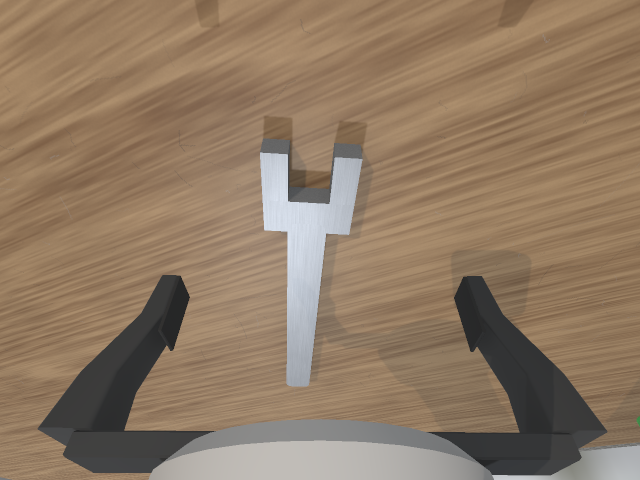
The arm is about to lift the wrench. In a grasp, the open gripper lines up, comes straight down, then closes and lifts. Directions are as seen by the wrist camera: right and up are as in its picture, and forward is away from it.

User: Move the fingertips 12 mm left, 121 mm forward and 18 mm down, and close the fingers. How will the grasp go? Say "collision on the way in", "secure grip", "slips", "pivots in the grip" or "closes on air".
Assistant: secure grip
